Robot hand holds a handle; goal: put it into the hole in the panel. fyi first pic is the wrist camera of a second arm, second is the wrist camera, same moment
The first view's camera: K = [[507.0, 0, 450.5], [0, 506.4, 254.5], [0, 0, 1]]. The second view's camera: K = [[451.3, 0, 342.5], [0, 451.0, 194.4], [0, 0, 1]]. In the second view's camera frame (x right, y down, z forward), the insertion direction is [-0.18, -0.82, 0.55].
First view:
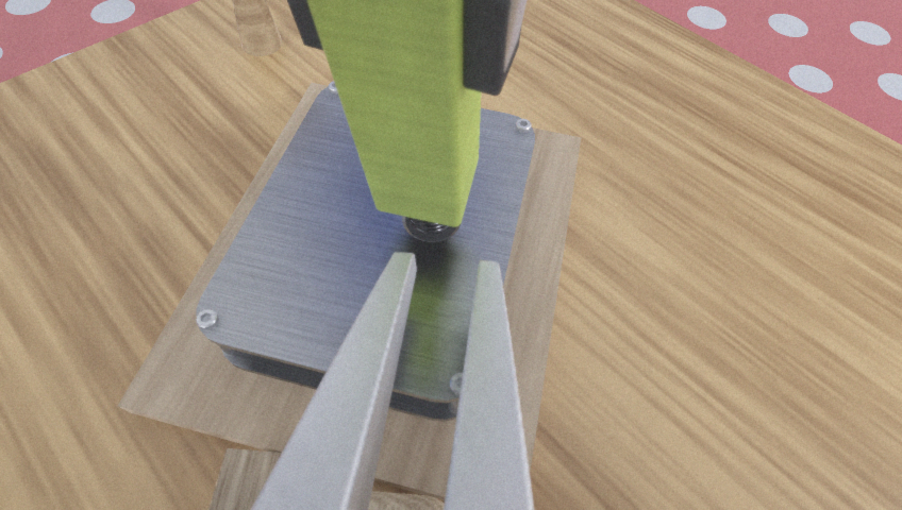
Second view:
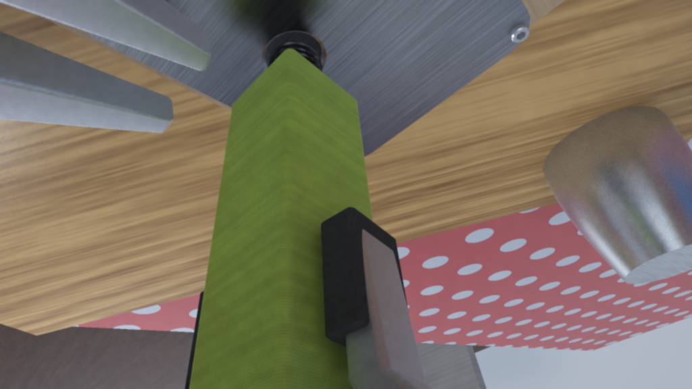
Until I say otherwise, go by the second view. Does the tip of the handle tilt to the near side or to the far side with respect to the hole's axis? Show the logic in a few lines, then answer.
If it were straight, the handle would be seen about 40° from end-on
It's seen about 32° from end-on
Its back end leans 40 - 32 = 8° to the near side, so its tip points to the far side
So: Far side
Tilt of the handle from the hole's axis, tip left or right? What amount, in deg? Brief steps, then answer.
Tip at [295, 64]
50 mm back along its center line: [294, 187]
If it were straight, that would be at [320, 204]
The difference has a component of 22.2 px left
At about 4.38 px/mm, that's 22.2 / 4.38 = 5.1 mm
Its back end leans asin(5.1 / 50) = 6° that way, so its tip points right
So: Right, 6 deg
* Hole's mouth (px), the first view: [431, 217]
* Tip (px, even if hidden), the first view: [432, 212]
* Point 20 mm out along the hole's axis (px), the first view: [432, 176]
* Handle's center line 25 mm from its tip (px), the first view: [426, 171]
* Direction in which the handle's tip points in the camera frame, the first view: [0.02, 0.38, 0.93]
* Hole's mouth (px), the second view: [294, 58]
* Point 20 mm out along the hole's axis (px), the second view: [303, 106]
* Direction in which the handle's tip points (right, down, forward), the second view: [-0.07, -0.74, 0.67]
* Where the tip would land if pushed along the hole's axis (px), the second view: [294, 58]
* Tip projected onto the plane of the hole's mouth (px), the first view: [432, 217]
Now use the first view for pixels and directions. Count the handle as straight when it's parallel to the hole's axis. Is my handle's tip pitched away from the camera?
Yes.
